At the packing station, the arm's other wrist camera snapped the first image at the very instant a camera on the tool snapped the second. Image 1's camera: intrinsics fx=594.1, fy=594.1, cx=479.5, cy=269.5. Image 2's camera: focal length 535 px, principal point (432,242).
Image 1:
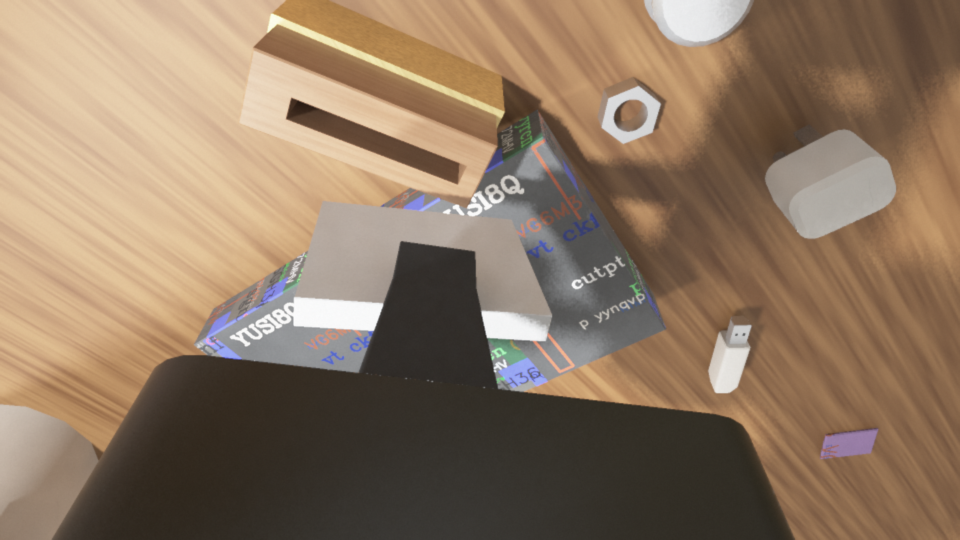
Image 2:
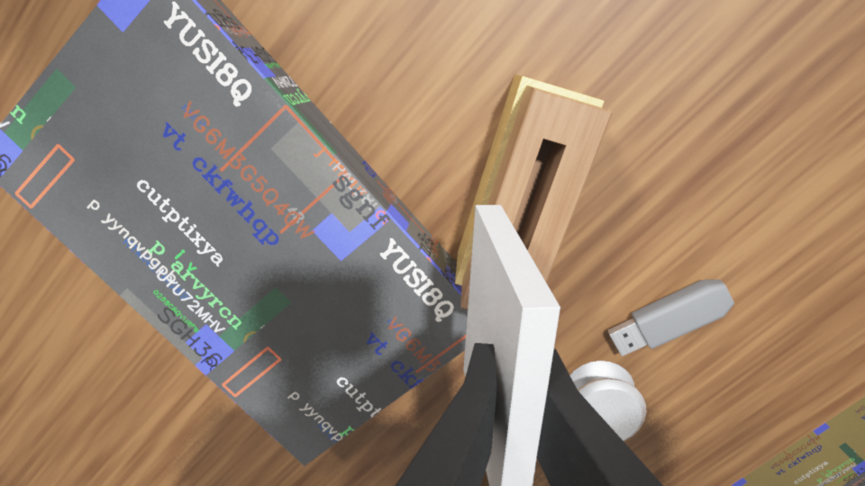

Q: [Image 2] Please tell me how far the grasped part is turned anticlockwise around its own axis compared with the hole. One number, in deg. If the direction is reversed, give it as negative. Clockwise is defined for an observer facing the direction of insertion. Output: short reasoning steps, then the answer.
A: Across its leading end, its midline runs from (469,292) to (492,292)
Matched to the hole, that would run from (469,290) to (491,295)
So it's rolled about 14° anticlockwise
Final answer: 14
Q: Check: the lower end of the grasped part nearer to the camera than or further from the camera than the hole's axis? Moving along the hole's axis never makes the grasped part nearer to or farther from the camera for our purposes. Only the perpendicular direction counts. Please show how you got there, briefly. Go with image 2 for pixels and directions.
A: Image 2: leading end at (480,292), hole at (524,225)
Image 1: leading end at (418,221), hole at (378,143)
Let g be the gap along the axis, d the offset away from image 2's camera, and s the offset to the right in image 2
s ≈ -15.2 mm
In image 2 it looks 14.3 mm out along the axis: 0.3 g + 0.94 d + 0.15 s = 14.3
In image 1 it looks 16.6 mm out along the axis: 0.45 g - 0.37 d - 0.82 s = 16.6
Solving: g = 18.8 mm, d = 11.6 mm
Final answer: Further
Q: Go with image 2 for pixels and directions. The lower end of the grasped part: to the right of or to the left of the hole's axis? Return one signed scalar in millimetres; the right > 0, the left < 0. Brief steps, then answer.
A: Leading end at (480,292), hole at (524,225)
Gap along the axis ≈ 18.9 mm
Pushed straight in, it lands at (480,268)
Its miss has a component of 50.1 px to the left
Scale that way ≈ 3.29 px/mm
Offset = 50.1 / 3.29 = 15.2 mm
Final answer: -15.2
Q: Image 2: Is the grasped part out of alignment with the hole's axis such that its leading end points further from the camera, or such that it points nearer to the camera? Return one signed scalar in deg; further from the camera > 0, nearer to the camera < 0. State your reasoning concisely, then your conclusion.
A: If it were straight, the grasped part would be seen about 24° from end-on
It's seen about 31° from end-on
Its tail end leans 31 - 24 = 7° further from the camera, so its leading end points nearer to the camera
Final answer: -7
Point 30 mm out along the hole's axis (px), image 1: (362,194)
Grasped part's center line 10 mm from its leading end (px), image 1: (419,236)
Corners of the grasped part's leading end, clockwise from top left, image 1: (322,200), (511,219), (507,240), (322,222)
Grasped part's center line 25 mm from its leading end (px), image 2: (498,345)
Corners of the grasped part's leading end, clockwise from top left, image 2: (475,204), (500,204), (485,368), (463,369)
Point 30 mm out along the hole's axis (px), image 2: (535,260)
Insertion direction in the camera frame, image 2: [0.07, -0.32, 0.95]
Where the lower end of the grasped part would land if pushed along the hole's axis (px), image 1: (423,188)
